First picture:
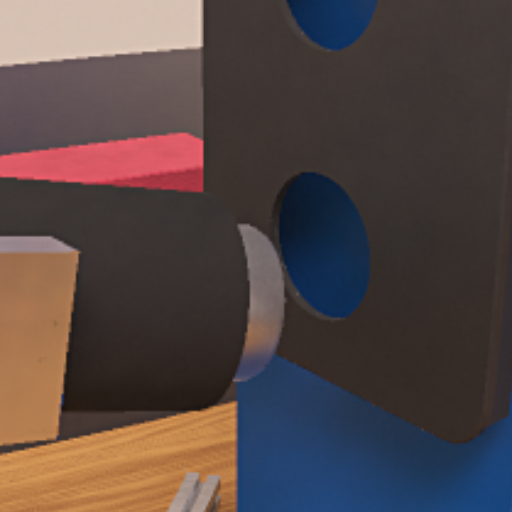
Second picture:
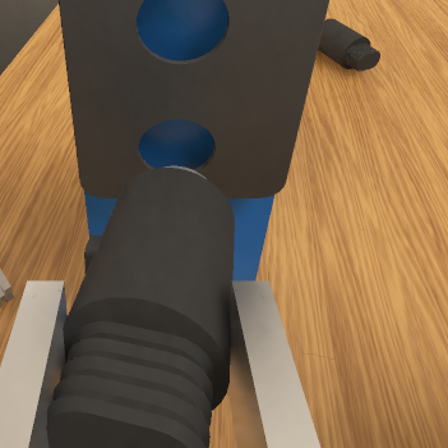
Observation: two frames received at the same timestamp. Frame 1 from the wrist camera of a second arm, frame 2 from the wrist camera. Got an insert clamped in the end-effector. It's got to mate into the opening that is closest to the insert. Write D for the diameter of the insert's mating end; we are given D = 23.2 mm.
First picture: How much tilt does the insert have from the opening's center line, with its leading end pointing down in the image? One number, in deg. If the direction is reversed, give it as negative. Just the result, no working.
15.3

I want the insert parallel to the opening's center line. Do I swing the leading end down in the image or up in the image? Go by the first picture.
Up

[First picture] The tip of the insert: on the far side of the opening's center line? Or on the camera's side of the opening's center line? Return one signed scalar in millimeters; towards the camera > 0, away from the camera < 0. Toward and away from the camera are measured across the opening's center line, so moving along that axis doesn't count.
-2.7

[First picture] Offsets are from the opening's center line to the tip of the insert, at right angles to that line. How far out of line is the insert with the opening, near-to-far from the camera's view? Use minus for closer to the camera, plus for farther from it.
+2.7 mm

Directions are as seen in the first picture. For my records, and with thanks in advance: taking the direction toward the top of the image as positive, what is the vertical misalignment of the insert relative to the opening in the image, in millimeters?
-5.4 mm

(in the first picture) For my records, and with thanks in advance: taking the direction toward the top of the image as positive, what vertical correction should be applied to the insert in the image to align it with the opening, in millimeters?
+5.4 mm

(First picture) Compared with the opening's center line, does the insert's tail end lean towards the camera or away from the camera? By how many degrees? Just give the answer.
Away, 5.9 degrees
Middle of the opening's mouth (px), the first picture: [318, 246]
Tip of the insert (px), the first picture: [247, 303]
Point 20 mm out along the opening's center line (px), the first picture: [214, 274]
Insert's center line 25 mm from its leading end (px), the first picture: [91, 297]
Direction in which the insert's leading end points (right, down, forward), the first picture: [0.89, 0.05, 0.45]
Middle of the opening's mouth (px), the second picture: [176, 149]
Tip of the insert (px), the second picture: [178, 199]
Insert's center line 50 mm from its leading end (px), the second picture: [139, 374]
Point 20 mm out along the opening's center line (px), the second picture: [180, 202]
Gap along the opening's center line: 13.8 mm
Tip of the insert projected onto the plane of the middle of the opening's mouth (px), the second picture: [175, 163]
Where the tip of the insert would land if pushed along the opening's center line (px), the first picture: [316, 283]

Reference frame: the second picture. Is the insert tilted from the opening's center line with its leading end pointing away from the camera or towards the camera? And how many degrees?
Away, 12.5 degrees

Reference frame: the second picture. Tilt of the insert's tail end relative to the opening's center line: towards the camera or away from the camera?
Towards

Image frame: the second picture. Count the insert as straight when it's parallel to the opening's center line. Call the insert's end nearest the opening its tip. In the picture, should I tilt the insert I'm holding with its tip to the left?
Yes

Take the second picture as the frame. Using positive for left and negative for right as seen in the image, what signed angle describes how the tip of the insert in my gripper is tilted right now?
-10.7°
